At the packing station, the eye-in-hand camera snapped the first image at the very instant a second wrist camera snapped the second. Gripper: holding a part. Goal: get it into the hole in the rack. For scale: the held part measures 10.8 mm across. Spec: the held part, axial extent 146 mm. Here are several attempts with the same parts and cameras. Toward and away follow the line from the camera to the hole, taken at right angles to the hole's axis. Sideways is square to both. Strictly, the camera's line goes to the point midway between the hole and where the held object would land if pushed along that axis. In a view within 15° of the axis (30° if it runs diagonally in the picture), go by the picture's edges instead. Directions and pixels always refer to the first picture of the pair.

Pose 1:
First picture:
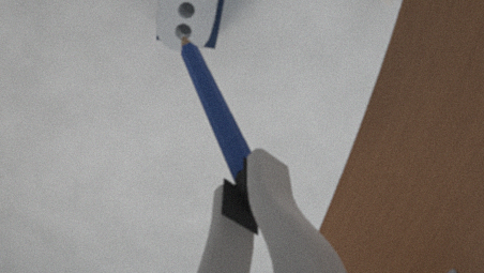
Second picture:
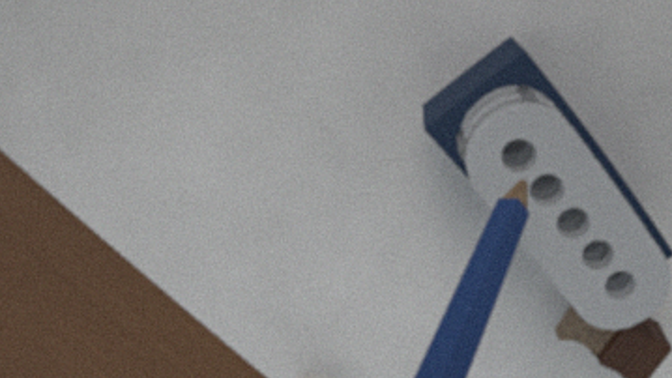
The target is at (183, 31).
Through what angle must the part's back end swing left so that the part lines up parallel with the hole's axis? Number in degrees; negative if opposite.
20
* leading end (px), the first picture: (182, 34)
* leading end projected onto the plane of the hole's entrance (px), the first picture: (185, 29)

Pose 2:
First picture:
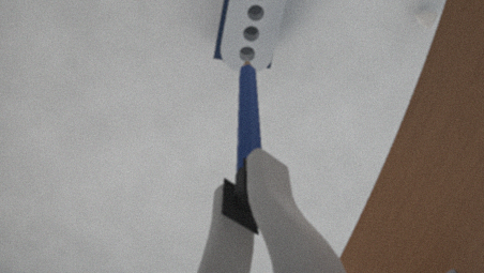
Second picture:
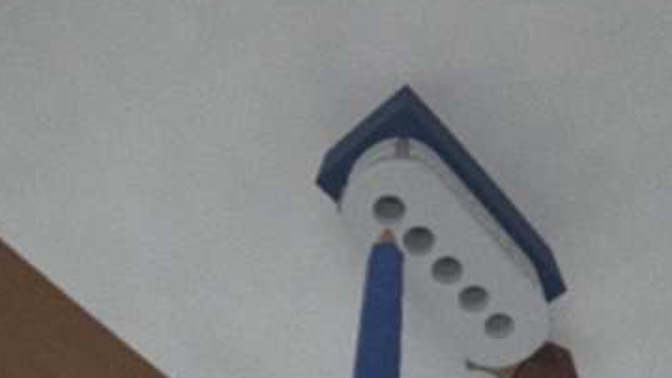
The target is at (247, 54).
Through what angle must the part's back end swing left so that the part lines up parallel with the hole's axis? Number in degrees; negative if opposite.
0
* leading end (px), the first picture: (247, 59)
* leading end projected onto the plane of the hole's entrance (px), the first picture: (247, 54)

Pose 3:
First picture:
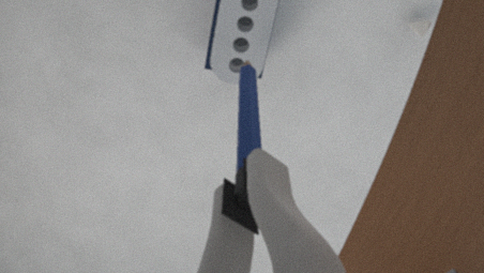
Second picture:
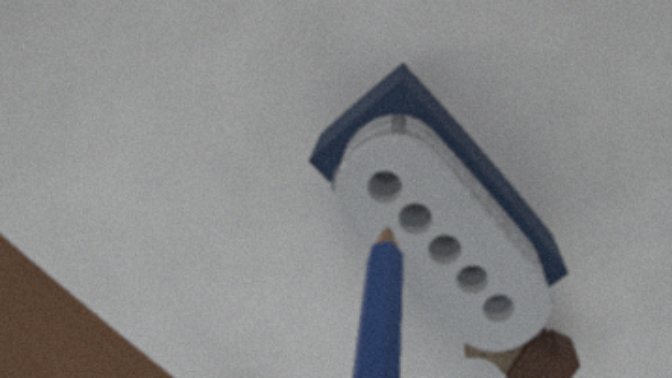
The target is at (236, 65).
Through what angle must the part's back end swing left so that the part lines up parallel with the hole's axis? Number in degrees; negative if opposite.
0
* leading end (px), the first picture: (247, 59)
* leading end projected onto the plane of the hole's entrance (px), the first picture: (247, 55)
